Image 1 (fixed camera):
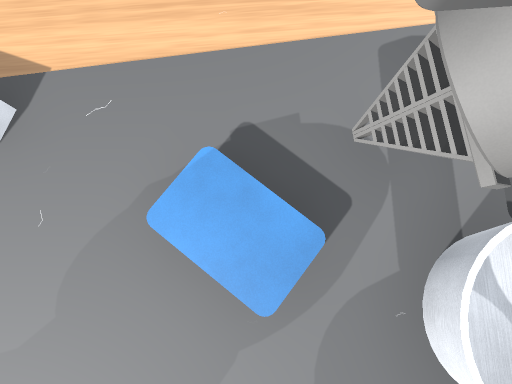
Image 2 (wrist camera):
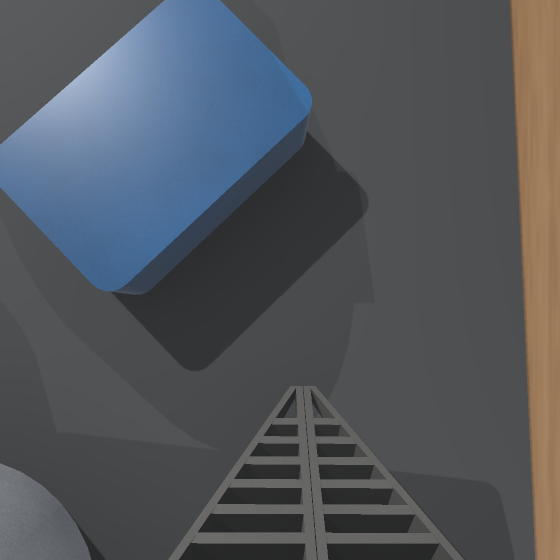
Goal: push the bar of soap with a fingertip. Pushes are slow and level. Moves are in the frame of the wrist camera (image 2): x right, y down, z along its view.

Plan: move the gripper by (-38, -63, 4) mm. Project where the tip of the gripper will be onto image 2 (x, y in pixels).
(179, 184)

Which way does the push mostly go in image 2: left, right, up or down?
up

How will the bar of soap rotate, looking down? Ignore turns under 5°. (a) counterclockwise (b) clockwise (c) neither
c

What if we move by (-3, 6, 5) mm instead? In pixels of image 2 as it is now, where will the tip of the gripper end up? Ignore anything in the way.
(291, 407)

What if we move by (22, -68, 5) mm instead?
(372, 166)

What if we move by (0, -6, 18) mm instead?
(299, 360)
